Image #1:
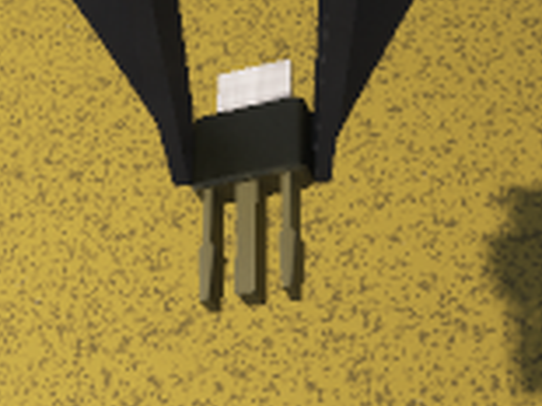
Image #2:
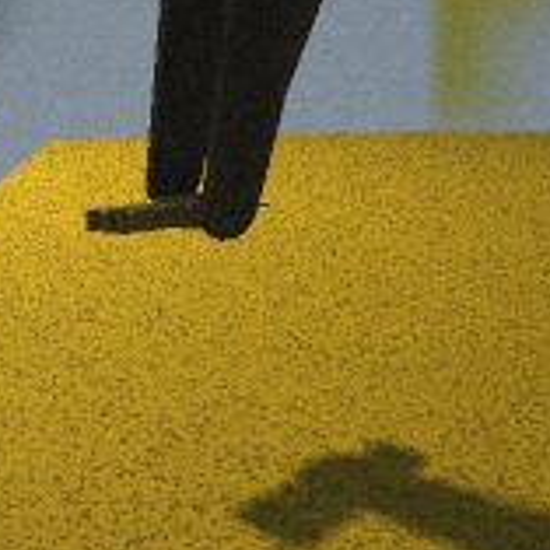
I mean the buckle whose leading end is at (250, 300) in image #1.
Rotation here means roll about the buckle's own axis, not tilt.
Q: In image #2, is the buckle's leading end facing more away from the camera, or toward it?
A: toward

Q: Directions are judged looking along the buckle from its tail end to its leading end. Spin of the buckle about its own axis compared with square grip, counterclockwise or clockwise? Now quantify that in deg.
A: clockwise, 18.7°

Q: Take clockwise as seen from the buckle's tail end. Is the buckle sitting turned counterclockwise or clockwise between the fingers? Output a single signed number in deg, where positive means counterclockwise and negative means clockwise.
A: -18.7

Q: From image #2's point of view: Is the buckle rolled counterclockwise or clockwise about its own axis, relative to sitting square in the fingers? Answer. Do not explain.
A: counterclockwise
